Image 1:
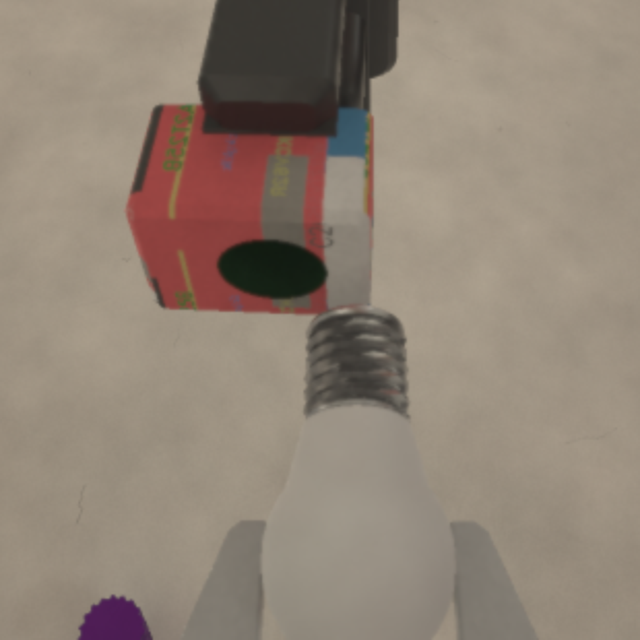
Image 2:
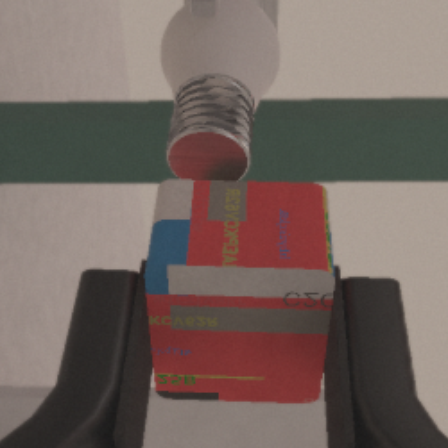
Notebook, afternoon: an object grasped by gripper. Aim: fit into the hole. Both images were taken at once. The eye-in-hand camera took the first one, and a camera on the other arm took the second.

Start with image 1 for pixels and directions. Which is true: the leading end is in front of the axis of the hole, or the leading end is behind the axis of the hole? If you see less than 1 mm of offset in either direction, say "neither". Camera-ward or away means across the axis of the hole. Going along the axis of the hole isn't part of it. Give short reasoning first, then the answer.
Image 1: leading end at (355, 329), hole at (272, 270)
Image 2: leading end at (208, 161), hole at (241, 236)
Let g be the gap along the axis, d the offset away from image 1's camera, and s the offset to the right in image 1
s ≈ 10.5 mm
In image 1 it looks 5.6 mm out along the axis: 0.86 g + 0.51 d - 0.03 s = 5.6
In image 2 it looks -5.0 mm across the axis (right is positive): -1.0 d - 0.1 s = -5.0
Solving: g = 4.5 mm, d = 4.0 mm
Final answer: Behind
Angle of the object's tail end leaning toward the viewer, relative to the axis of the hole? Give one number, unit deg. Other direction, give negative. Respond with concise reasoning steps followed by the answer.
Leading end at (355, 329)
30 mm back along its center line: (358, 621)
If it were straight, that would be at (342, 623)
The difference has a component of 2.6 px toward the viewer
At about 2.93 px/mm, that's 2.6 / 2.93 = 0.9 mm
Its tail end leans asin(0.9 / 30) = 2° that way, so its leading end points away from the viewer
Final answer: 2
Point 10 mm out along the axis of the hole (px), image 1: (262, 349)
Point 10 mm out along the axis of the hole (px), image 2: (243, 187)
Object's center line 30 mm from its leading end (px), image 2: (222, 34)
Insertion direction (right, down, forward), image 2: [-0.04, 0.64, -0.77]
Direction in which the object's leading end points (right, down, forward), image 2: [-0.06, 0.68, -0.73]
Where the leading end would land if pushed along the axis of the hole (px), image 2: (206, 183)
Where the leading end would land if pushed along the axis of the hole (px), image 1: (357, 295)
